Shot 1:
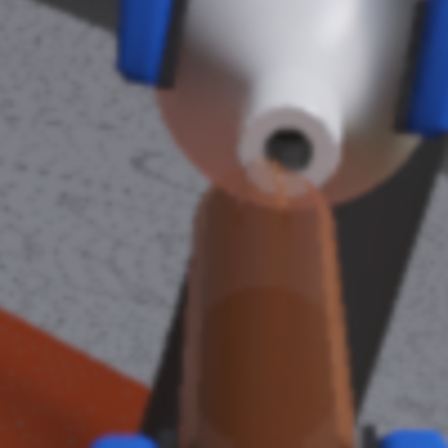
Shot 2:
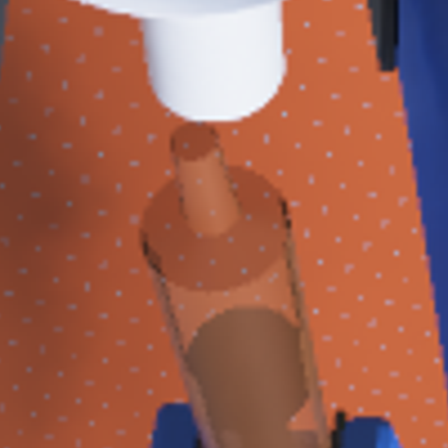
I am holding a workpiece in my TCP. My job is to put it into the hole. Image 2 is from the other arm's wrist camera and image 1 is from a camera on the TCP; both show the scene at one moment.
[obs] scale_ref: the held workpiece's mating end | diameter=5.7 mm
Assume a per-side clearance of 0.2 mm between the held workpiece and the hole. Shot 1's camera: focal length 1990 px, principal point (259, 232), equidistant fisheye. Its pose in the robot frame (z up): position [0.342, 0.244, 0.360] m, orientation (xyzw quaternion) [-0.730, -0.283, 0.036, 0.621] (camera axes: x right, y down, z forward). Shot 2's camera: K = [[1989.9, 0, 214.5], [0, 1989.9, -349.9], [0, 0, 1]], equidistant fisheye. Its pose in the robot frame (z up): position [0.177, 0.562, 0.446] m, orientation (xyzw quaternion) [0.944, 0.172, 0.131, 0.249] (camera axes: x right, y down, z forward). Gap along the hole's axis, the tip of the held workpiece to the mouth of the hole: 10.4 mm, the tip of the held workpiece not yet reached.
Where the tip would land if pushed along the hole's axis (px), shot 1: (264, 146)
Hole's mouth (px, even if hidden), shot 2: (216, 70)
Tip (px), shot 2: (194, 140)
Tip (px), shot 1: (261, 175)
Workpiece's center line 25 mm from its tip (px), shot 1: (263, 266)
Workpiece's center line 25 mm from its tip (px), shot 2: (225, 272)
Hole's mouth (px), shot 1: (288, 151)
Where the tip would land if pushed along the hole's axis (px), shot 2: (185, 73)
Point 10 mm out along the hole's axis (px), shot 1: (285, 179)
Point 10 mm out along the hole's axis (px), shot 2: (223, 134)
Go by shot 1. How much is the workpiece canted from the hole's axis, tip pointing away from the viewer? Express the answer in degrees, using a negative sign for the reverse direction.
-2
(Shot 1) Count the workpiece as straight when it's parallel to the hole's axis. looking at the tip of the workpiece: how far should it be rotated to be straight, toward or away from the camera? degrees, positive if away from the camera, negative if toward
+2°
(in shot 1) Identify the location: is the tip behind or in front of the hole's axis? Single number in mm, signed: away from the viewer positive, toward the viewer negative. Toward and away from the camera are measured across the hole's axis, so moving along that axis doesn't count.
0
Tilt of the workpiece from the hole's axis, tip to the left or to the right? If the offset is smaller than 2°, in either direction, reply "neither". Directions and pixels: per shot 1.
Left
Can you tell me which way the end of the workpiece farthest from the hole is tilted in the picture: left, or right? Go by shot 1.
Right
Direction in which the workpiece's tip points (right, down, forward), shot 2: [-0.12, -0.74, -0.66]
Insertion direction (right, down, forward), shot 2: [-0.07, -0.76, -0.64]
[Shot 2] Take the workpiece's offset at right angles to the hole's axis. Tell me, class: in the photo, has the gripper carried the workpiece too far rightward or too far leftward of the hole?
It has carried it too far leftward.
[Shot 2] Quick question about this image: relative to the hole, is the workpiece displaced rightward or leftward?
It's displaced leftward.
